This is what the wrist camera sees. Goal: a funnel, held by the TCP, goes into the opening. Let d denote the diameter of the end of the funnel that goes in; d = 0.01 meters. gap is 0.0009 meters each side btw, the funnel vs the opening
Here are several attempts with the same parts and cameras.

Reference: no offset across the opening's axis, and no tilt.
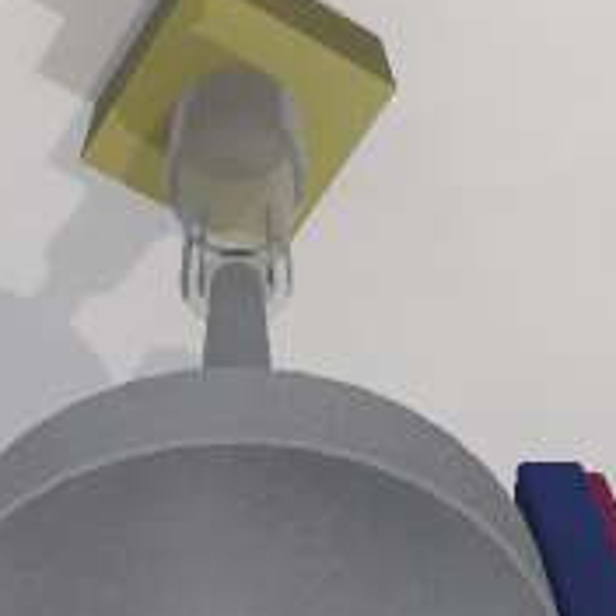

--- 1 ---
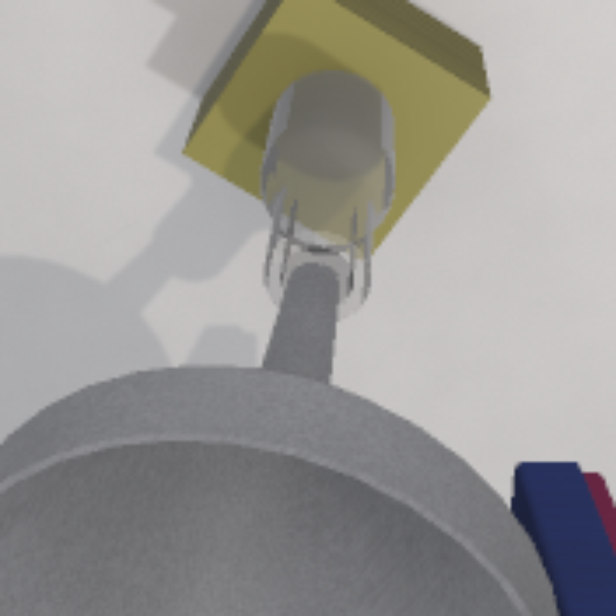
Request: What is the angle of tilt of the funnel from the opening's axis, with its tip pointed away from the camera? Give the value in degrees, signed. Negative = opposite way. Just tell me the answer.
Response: 0

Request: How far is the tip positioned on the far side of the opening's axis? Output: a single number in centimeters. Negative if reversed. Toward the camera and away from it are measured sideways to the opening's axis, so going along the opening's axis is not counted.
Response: -0.48

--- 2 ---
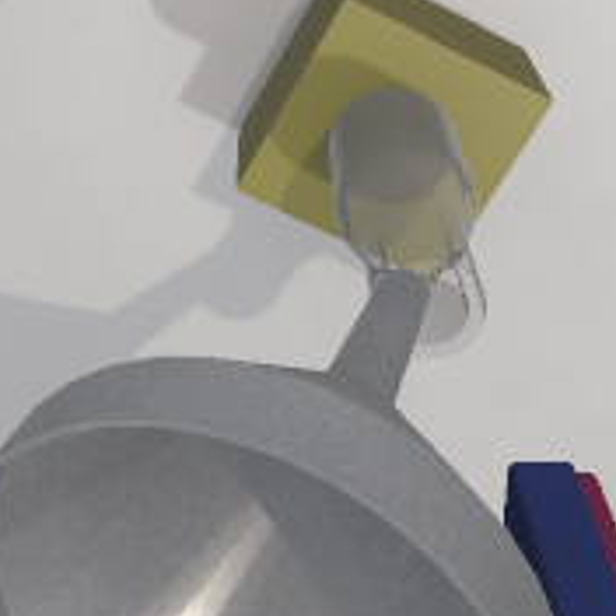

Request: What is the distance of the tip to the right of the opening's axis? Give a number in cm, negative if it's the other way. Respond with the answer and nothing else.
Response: -0.32

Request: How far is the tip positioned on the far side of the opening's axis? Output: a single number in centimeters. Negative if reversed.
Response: -0.51
